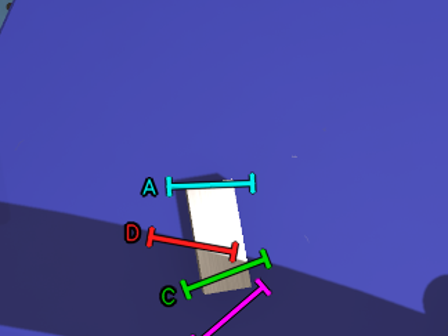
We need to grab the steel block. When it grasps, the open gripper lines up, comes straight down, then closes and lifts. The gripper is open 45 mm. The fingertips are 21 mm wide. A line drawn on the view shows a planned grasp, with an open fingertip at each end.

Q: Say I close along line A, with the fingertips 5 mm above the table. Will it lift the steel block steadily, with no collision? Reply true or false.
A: true
